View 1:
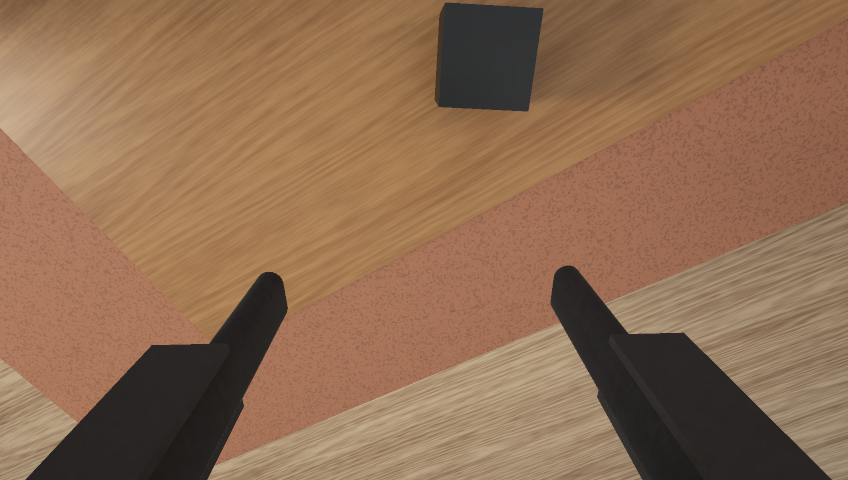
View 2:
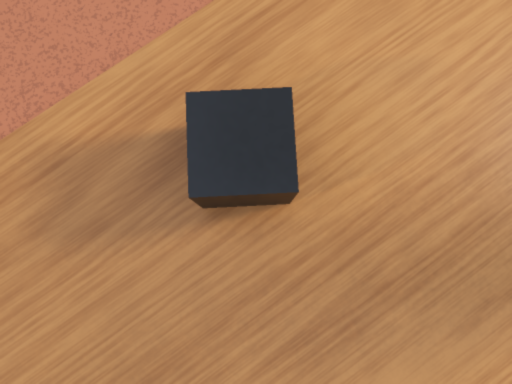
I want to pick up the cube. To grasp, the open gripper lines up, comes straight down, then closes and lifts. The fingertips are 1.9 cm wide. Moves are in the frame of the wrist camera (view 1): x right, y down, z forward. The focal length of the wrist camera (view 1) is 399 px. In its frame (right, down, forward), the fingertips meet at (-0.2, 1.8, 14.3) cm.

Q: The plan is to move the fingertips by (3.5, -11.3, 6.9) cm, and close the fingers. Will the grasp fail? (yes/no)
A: no

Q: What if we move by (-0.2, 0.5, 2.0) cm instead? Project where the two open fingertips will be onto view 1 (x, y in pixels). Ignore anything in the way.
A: (297, 298) and (529, 293)

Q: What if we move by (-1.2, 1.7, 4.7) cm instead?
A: (295, 316) and (495, 312)

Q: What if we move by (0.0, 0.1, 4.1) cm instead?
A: (317, 284) and (523, 279)

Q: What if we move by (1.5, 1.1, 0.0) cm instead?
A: (327, 323) and (591, 317)
